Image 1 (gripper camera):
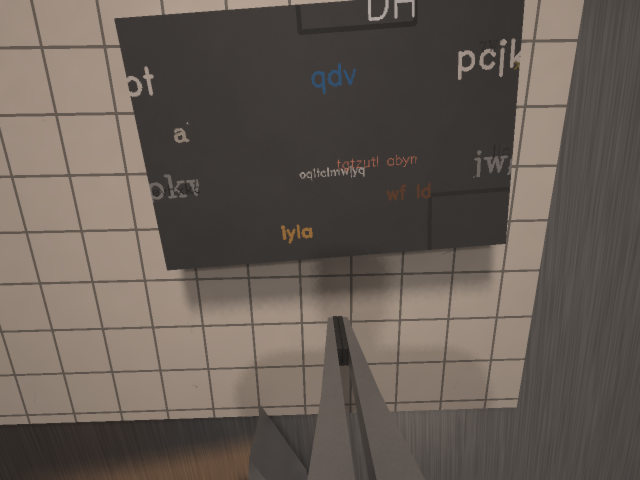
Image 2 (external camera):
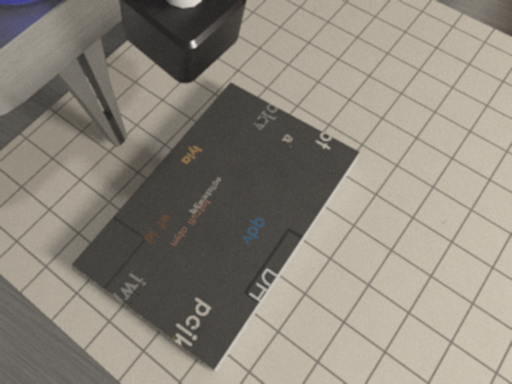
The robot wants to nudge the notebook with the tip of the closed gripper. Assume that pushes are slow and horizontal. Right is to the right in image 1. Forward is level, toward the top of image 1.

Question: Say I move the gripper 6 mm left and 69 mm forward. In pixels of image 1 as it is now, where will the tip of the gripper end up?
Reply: (325, 180)

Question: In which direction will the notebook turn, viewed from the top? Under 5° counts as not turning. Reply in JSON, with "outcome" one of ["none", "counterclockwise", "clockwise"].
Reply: {"outcome": "none"}
